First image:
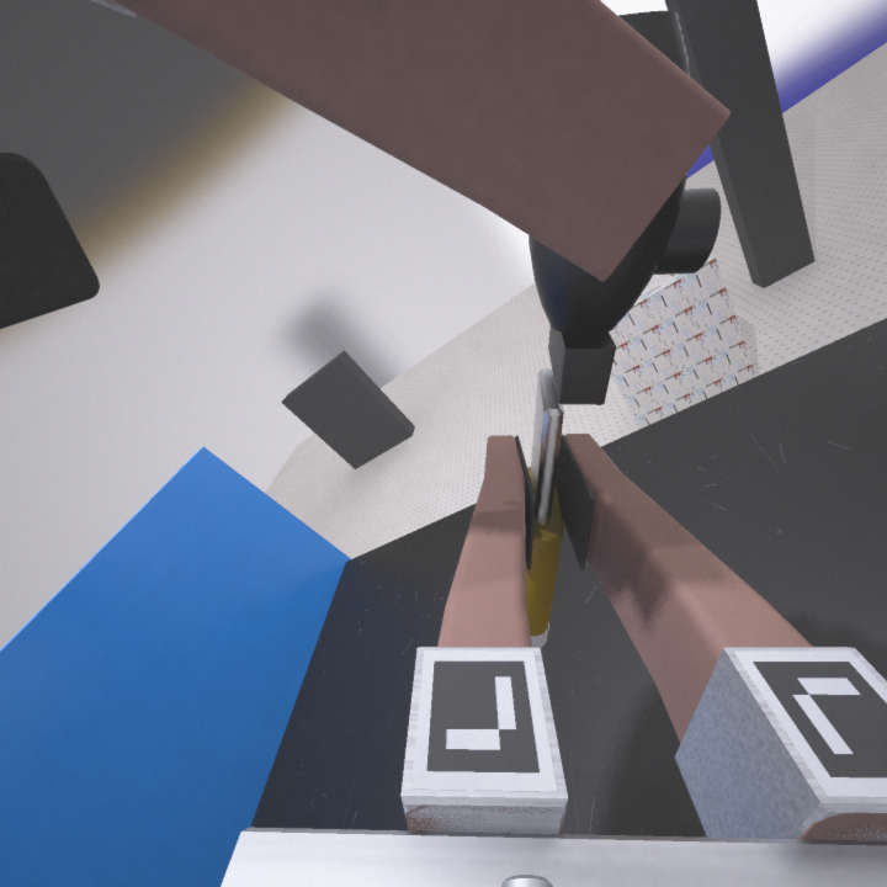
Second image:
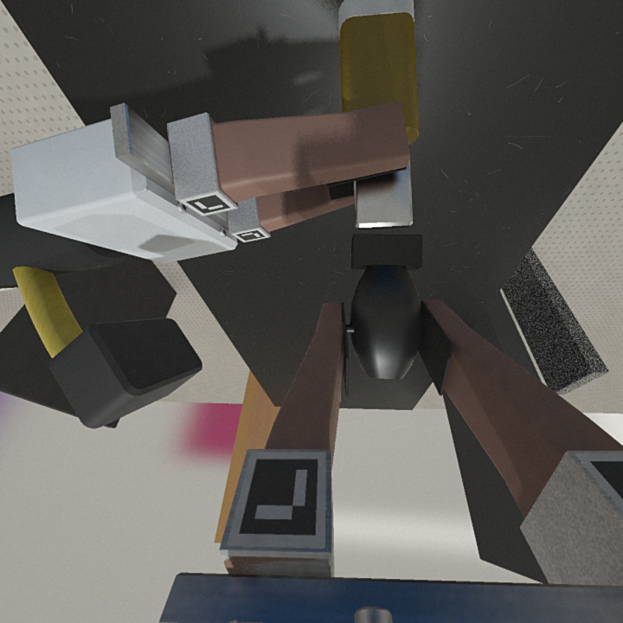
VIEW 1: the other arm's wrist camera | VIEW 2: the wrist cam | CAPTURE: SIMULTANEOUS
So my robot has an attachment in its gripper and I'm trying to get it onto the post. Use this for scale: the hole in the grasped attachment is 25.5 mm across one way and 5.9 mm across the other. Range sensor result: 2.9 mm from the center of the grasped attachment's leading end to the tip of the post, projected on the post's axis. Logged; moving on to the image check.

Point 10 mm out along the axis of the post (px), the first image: (554, 349)
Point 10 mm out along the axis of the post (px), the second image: (384, 250)
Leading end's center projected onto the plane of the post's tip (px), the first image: (571, 383)
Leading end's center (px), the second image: (385, 237)
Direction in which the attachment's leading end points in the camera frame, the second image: [0.03, -1.00, 0.05]
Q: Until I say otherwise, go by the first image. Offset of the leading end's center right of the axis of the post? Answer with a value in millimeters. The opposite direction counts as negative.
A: 5
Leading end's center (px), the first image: (572, 373)
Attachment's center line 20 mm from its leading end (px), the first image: (584, 291)
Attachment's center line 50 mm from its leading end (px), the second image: (384, 351)
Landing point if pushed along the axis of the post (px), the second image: (385, 231)
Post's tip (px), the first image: (550, 386)
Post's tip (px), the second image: (383, 227)
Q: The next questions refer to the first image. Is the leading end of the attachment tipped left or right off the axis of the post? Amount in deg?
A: 0°
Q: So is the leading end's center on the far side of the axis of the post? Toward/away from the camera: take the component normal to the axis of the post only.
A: Yes
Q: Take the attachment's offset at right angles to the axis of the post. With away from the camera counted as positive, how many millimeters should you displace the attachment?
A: -3 mm
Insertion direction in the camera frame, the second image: [-0.02, -1.00, 0.05]
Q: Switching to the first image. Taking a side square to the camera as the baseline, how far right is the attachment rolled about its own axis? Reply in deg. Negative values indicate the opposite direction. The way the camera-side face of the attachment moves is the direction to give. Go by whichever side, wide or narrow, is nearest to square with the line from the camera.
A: 11
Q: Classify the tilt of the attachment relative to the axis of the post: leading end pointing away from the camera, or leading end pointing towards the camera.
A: Away
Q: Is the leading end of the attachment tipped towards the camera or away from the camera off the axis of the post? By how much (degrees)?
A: Away, 3°
